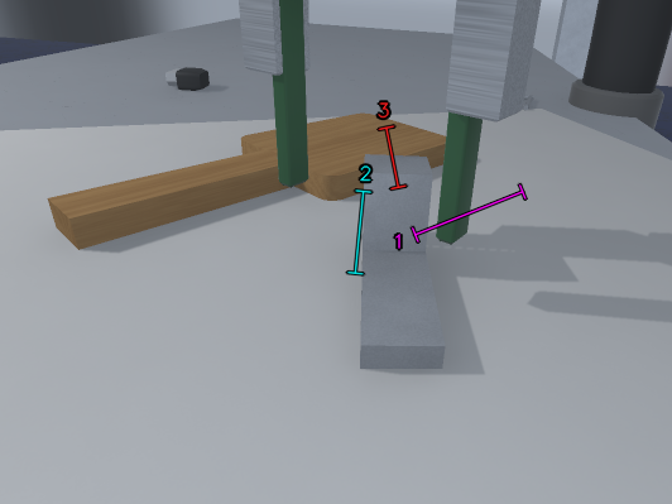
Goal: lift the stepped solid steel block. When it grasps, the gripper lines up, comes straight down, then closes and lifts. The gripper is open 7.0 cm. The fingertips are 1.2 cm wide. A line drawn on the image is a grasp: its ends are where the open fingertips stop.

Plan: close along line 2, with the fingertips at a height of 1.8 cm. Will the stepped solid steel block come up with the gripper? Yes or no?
Yes
